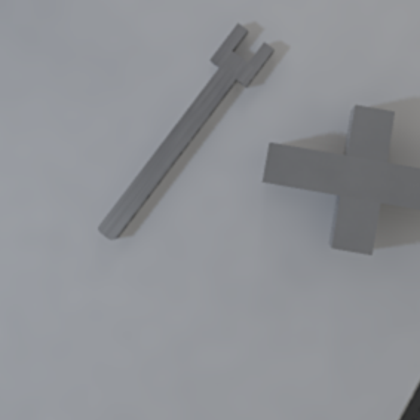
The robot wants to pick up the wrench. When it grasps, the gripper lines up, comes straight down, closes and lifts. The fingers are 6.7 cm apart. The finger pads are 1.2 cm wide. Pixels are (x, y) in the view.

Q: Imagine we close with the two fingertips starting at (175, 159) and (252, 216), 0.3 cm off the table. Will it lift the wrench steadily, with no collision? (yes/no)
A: no
